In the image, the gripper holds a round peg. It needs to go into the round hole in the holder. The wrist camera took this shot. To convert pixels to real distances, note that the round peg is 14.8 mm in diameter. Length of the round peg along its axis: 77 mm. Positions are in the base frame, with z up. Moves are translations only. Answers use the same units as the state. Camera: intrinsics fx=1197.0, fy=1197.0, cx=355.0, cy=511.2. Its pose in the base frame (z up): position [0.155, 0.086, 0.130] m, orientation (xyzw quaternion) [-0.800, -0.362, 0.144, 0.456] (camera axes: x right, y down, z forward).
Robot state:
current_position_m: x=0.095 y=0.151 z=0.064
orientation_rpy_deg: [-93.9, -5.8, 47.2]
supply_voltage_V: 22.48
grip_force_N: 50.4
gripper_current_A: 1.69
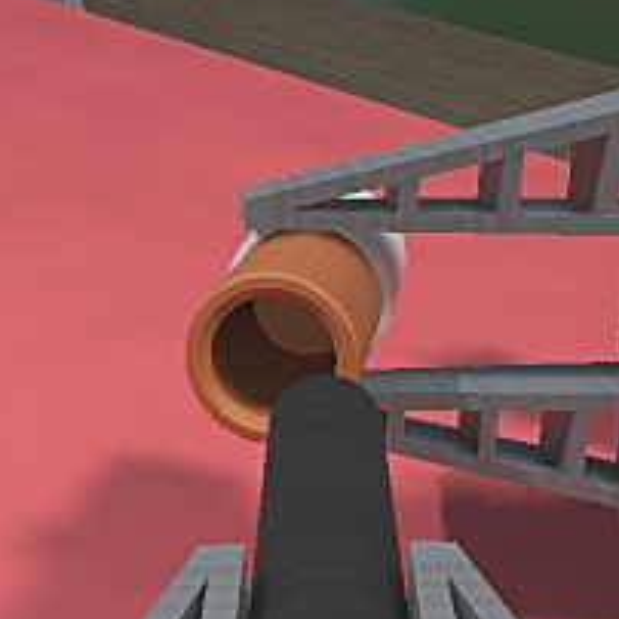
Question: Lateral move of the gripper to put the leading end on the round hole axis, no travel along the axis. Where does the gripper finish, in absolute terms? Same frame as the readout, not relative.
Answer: x=0.088 y=0.147 z=0.071
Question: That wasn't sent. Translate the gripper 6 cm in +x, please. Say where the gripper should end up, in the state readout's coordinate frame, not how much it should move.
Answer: x=0.155 y=0.151 z=0.064
